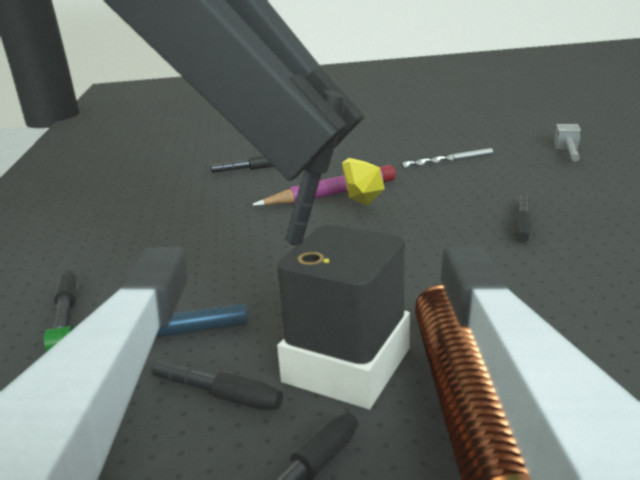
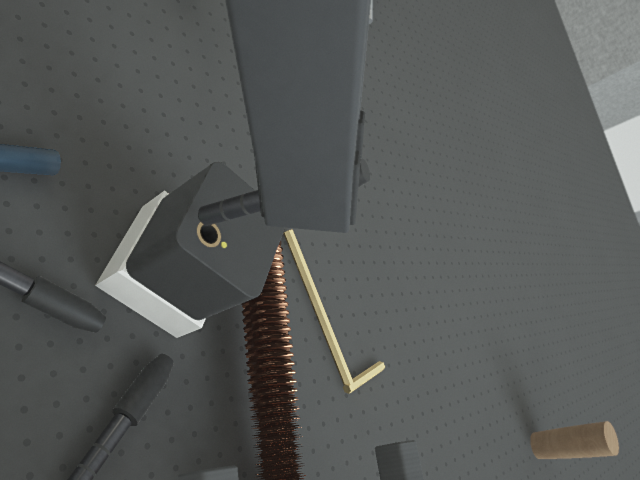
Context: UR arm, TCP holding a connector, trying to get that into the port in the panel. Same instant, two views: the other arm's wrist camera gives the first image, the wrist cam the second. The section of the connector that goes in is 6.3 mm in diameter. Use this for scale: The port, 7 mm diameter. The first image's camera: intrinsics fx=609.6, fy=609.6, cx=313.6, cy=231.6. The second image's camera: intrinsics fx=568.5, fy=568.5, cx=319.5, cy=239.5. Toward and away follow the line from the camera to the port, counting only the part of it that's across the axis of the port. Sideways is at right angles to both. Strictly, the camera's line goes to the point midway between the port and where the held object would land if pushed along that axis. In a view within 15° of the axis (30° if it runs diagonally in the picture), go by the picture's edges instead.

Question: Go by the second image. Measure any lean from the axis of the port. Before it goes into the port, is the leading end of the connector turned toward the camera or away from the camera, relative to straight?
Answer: toward

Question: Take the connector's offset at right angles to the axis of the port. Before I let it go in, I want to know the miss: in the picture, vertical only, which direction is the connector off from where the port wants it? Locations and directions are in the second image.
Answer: Up

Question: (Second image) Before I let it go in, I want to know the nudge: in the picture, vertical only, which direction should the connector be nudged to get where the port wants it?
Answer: Down

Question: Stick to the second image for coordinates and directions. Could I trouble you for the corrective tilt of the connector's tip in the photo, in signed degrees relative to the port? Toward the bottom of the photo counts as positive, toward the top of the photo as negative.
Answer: +13°

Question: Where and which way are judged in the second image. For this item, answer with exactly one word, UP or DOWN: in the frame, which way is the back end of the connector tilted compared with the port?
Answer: DOWN

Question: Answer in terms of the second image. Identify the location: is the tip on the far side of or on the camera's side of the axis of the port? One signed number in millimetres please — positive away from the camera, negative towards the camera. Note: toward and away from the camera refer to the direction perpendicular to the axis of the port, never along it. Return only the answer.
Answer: -3.3

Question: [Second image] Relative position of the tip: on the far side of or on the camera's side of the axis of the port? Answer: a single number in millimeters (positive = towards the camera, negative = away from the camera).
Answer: 3.3
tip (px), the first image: x=293, y=242
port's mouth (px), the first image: x=310, y=258
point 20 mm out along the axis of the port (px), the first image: x=307, y=207
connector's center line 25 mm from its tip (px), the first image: x=310, y=180
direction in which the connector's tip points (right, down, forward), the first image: [-0.25, 0.85, 0.46]
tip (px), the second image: x=202, y=216
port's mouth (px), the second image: x=209, y=233
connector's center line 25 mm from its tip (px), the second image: x=269, y=197
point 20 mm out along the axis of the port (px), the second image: x=246, y=211
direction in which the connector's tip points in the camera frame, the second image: [-0.88, 0.21, 0.41]
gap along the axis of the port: 5.4 mm
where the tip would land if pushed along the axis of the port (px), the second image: x=192, y=222
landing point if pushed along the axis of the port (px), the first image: x=294, y=255
